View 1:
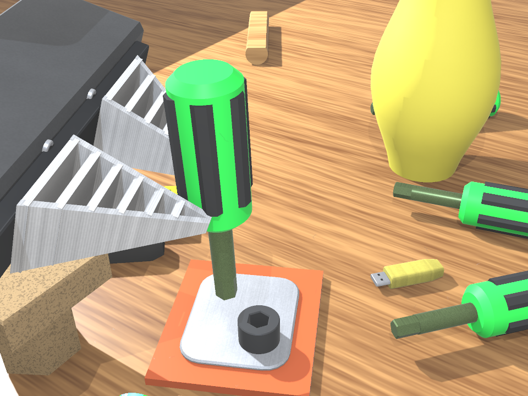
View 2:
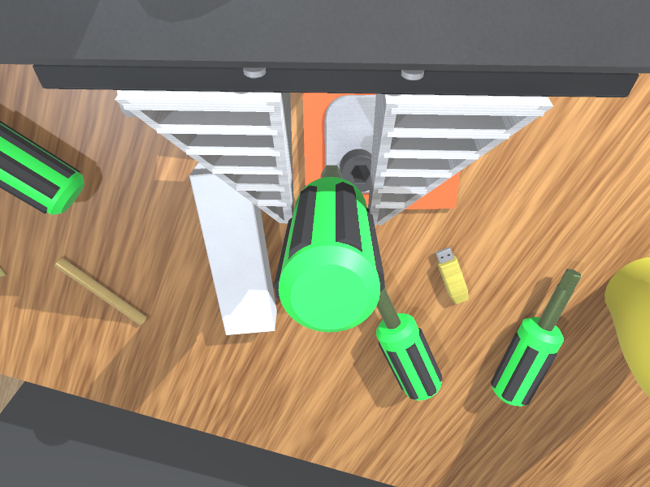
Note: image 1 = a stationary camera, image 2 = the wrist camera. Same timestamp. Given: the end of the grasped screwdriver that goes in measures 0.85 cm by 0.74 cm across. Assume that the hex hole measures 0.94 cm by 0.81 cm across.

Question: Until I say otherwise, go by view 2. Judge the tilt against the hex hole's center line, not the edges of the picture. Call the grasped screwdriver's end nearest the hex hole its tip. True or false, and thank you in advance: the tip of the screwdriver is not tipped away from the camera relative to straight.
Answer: False
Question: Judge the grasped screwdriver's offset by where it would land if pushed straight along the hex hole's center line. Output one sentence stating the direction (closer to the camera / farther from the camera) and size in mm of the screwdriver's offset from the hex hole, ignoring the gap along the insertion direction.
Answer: The screwdriver is 12.4 mm closer to the camera.
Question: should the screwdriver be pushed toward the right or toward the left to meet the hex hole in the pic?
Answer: toward the right
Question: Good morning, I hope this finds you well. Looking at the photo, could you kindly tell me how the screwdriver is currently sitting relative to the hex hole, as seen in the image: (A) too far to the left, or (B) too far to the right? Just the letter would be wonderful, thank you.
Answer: A
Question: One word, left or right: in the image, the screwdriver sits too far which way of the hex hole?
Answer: left
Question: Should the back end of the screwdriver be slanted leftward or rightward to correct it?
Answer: It should be slanted rightward.
